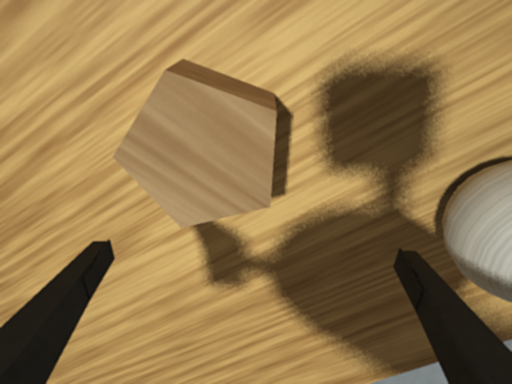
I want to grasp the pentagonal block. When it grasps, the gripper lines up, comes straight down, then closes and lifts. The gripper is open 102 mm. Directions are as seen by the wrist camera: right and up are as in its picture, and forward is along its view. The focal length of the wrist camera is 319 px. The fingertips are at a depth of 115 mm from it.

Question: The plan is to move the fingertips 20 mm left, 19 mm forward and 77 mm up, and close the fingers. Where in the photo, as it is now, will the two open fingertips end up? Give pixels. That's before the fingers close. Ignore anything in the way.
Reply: (84, 58) and (327, 65)

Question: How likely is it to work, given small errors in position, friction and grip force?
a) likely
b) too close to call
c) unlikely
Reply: c

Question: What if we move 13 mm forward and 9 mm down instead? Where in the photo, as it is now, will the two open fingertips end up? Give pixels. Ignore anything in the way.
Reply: (127, 266) and (381, 274)

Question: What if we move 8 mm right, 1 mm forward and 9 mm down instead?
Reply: (135, 273) and (414, 282)

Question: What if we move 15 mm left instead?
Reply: (71, 249) and (354, 257)

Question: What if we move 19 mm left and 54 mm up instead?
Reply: (59, 99) and (342, 107)

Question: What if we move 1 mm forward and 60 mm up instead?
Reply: (113, 83) and (395, 92)

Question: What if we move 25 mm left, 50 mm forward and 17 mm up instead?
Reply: (108, 198) and (305, 205)

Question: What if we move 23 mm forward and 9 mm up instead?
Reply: (136, 219) and (372, 226)
